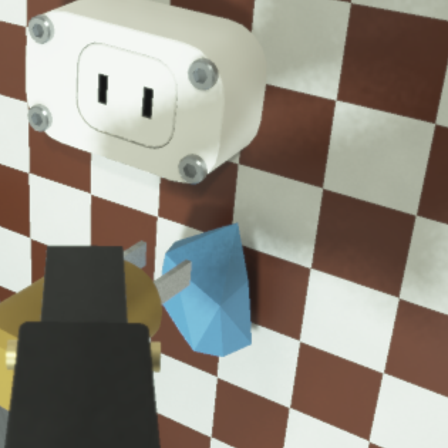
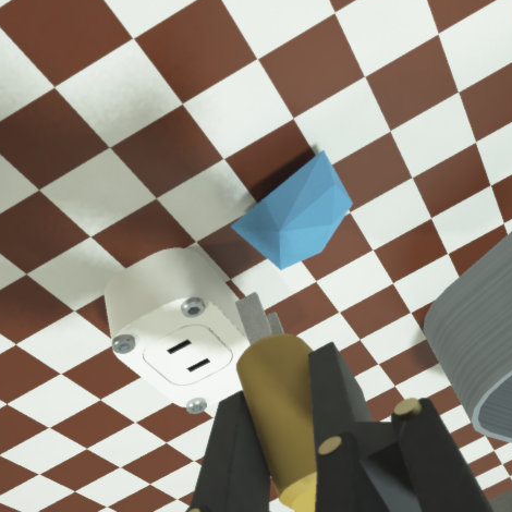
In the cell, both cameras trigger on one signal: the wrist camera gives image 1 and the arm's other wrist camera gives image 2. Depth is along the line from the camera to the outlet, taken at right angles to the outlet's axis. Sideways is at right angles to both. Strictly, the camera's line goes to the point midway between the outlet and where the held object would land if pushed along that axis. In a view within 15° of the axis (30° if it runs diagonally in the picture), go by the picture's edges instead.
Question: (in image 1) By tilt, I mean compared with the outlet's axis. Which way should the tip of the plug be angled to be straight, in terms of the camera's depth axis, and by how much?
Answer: Away from the camera, 3.4°
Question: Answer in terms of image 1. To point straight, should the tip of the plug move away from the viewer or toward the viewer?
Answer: away
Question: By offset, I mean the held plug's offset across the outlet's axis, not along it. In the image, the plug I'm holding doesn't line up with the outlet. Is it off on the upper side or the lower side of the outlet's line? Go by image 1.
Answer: lower
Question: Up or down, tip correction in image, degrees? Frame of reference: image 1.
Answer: Up 3.3°
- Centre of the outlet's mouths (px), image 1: (124, 95)
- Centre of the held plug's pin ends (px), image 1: (166, 261)
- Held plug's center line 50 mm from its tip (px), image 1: (16, 360)
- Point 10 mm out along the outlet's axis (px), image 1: (100, 108)
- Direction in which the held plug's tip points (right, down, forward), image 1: [0.66, -0.37, 0.65]
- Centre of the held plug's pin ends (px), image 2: (256, 307)
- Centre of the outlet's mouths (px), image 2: (189, 356)
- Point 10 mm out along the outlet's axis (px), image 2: (195, 382)
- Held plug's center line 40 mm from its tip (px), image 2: (304, 436)
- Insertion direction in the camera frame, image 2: [-0.29, -0.69, 0.67]
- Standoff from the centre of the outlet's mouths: 13.6 mm
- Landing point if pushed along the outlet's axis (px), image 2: (243, 272)
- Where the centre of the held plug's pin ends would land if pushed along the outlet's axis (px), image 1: (195, 238)
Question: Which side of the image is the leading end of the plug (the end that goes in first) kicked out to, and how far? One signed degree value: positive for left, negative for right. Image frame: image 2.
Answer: 1.5°
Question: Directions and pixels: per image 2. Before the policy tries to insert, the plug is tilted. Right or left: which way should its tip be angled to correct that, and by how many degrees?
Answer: Right, 1.5 degrees
